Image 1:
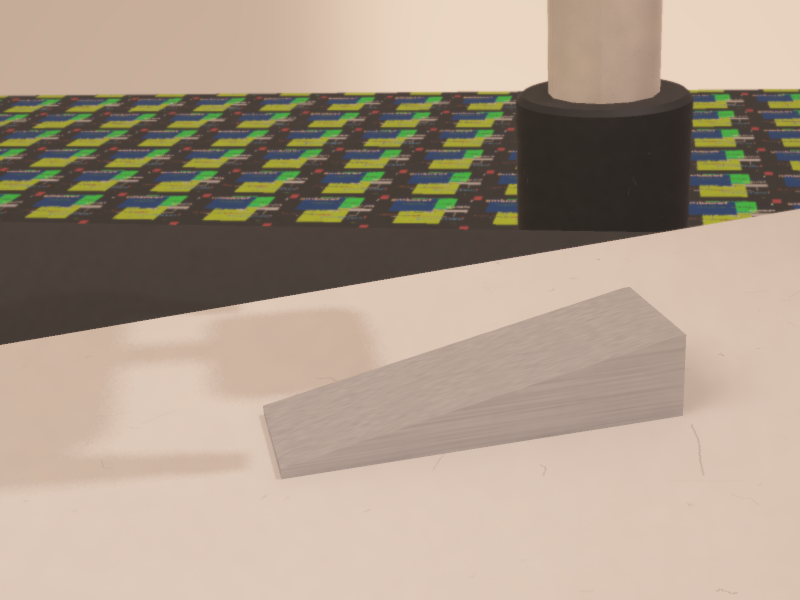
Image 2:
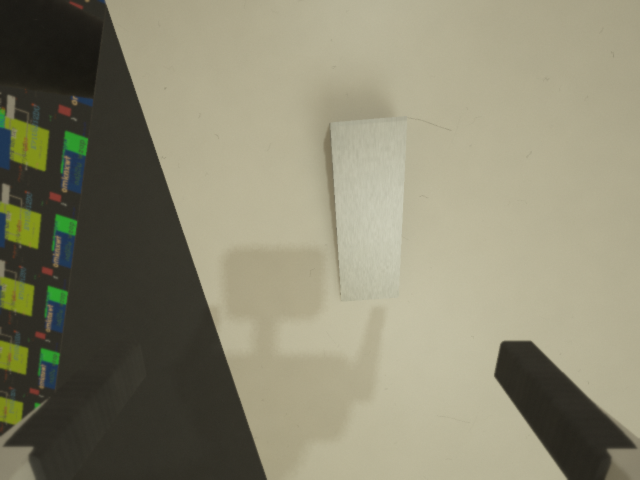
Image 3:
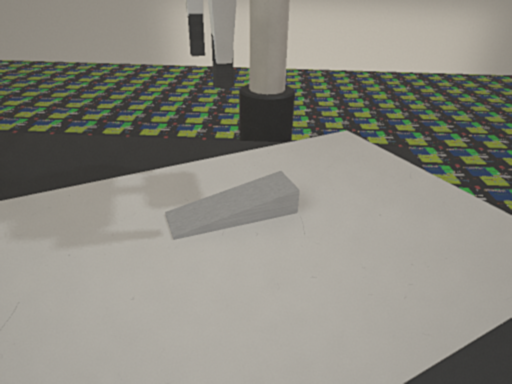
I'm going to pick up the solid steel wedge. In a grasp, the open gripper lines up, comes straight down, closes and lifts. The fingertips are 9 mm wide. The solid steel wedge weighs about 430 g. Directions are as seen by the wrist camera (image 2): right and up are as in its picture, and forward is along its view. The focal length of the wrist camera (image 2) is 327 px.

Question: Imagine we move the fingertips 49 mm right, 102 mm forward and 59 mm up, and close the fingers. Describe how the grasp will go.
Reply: It's held firmly, and lifts cleanly.

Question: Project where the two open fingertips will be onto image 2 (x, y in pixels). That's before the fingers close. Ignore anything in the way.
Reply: (322, 192) and (486, 192)

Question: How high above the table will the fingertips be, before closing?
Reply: 2 mm

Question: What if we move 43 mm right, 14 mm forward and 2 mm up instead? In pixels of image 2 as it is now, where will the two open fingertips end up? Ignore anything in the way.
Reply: (304, 333) and (607, 334)

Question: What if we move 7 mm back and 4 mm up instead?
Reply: (129, 351) and (510, 352)

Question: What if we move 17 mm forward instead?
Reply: (172, 338) and (467, 339)

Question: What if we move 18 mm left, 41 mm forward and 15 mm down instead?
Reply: (154, 359) and (394, 359)

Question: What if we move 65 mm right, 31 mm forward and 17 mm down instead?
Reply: (367, 374) and (627, 375)

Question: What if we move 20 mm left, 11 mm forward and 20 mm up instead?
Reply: (95, 279) and (409, 280)
